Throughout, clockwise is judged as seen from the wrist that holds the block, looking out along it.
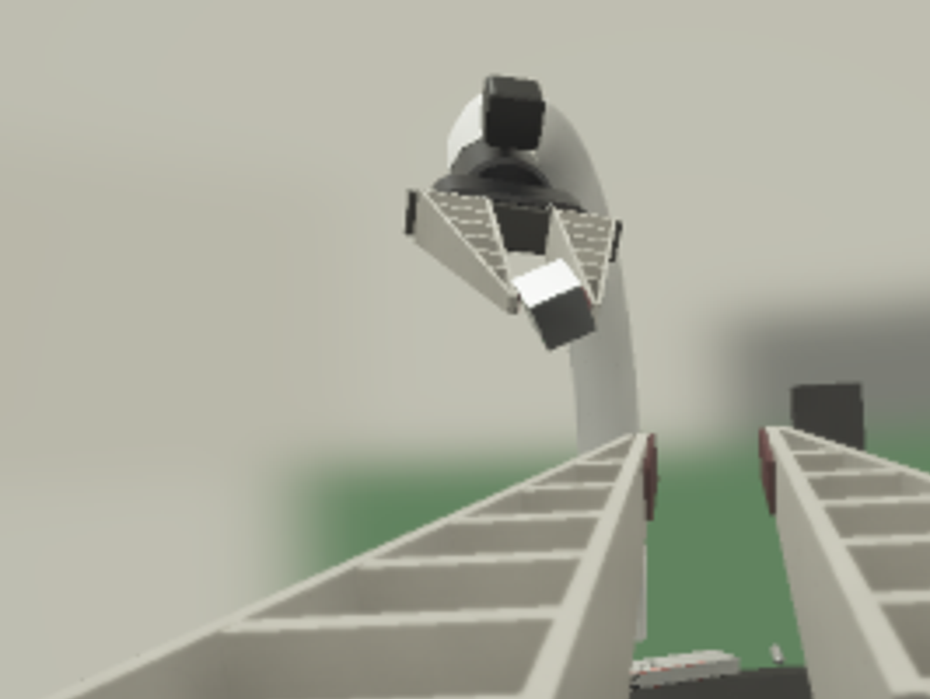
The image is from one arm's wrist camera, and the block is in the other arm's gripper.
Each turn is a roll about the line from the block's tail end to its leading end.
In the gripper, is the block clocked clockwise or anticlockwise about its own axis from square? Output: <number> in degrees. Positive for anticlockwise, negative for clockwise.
-30.0
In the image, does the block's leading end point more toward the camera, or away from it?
Toward
